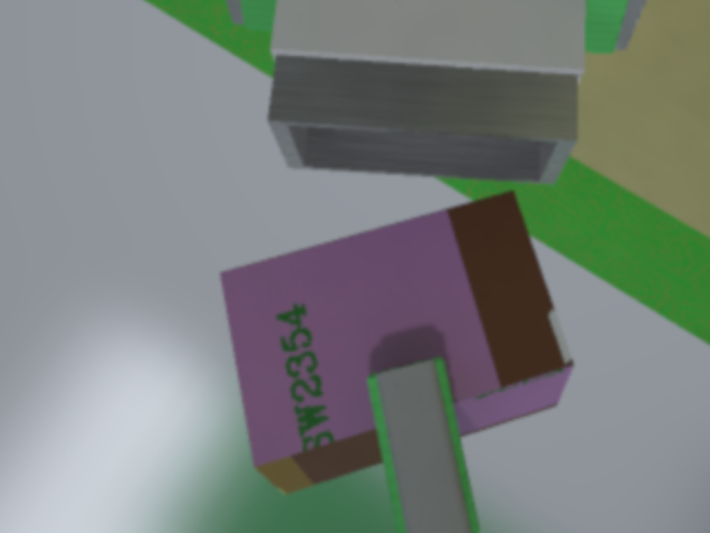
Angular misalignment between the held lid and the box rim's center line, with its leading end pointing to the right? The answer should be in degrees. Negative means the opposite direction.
-19
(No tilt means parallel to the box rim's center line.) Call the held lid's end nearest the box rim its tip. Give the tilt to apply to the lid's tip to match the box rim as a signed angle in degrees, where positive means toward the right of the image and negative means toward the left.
+19°
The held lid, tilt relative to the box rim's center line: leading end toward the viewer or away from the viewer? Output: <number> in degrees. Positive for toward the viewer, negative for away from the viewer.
-10
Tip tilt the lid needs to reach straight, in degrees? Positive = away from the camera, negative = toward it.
-10°
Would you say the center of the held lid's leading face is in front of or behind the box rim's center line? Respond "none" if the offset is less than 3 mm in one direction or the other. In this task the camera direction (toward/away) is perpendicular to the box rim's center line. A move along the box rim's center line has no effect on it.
Behind
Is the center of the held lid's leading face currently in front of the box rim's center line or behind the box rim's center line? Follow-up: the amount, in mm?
Behind, 25.3 mm
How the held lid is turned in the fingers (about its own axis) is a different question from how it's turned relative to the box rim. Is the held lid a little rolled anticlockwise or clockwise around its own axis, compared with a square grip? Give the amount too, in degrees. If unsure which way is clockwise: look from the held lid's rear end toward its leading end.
Clockwise, 1 degree
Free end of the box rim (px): (422, 155)
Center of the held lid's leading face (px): (376, 260)
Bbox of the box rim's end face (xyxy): [267, 120, 577, 184]
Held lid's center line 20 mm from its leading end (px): (403, 363)
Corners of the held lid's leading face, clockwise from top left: (219, 271), (513, 189), (505, 250), (252, 324)
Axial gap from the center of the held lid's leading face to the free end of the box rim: 14.1 mm
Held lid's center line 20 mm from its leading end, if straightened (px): (366, 371)
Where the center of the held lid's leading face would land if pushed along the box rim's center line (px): (383, 187)
